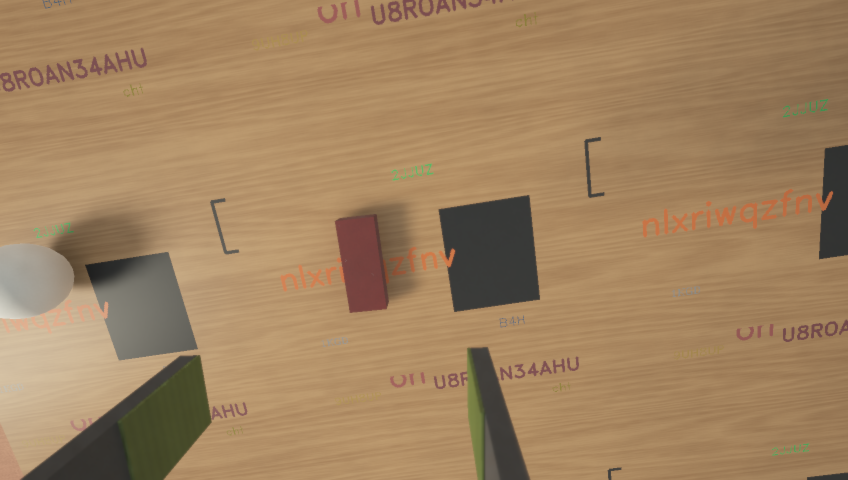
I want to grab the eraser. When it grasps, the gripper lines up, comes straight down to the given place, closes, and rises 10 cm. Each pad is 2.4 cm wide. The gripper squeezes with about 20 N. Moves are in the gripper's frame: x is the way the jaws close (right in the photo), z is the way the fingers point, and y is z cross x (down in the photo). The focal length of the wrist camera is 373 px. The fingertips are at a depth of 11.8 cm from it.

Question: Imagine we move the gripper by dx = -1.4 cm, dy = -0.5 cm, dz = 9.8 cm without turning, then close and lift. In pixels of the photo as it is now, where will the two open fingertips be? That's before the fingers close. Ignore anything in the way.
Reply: [281, 279] and [426, 275]

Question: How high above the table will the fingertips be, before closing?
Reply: 1.5 cm

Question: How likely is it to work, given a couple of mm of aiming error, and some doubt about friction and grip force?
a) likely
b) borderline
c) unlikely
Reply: c

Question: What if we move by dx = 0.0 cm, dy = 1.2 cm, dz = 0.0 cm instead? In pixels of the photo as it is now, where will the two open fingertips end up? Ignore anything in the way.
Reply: [212, 421] and [467, 415]

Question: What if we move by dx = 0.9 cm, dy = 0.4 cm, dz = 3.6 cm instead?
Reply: [279, 345] and [479, 339]

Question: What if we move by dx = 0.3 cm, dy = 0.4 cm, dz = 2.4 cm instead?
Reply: [252, 361] and [469, 355]

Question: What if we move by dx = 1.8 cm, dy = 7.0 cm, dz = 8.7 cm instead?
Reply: [342, 407] and [484, 403]
